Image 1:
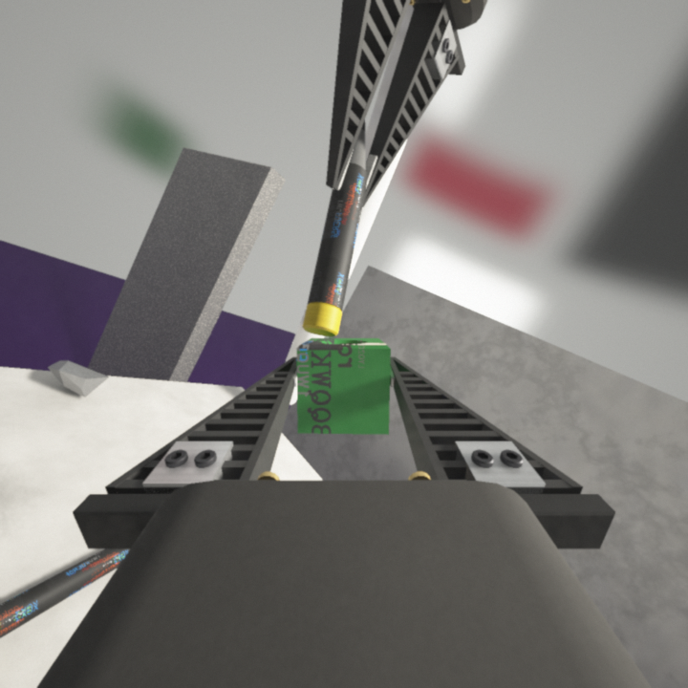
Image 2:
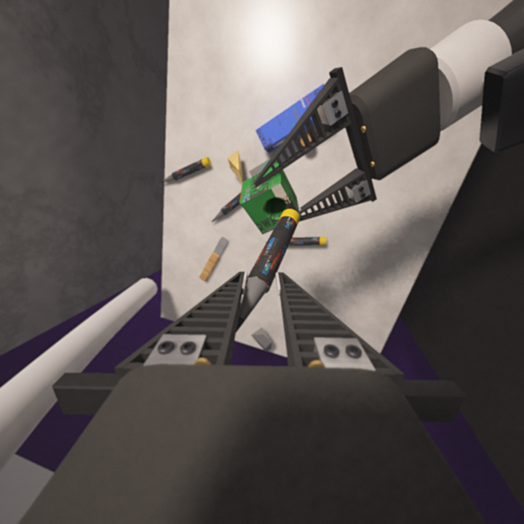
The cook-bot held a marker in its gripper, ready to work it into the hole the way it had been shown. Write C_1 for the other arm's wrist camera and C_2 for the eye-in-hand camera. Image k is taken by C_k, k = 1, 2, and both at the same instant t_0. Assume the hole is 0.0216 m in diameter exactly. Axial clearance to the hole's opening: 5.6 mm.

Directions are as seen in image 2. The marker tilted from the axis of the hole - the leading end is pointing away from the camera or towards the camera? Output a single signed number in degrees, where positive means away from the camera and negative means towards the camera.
3.4
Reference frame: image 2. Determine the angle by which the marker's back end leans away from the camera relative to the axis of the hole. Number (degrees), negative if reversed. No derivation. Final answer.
-3.4
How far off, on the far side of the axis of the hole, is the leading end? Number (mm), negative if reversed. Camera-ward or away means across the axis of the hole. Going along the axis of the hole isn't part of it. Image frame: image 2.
7.6
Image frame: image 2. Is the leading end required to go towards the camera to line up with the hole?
Yes
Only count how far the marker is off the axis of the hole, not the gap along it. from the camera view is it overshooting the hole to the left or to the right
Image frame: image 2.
to the right
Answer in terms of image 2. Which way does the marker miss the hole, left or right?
right
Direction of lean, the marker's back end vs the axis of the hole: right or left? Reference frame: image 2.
Left
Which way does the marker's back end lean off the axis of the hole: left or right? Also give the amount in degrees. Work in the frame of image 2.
Left, 19.0°
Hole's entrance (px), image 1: (344,341)
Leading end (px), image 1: (319,332)
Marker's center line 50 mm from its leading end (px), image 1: (338,242)
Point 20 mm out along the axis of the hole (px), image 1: (344,304)
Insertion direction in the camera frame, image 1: [-0.01, 1.00, 0.10]
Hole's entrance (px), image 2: (276,208)
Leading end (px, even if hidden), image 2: (291,216)
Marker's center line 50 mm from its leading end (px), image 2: (275,248)
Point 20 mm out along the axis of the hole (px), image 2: (276,220)
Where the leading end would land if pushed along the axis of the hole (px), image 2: (290,213)
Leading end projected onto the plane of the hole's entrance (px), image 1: (319,343)
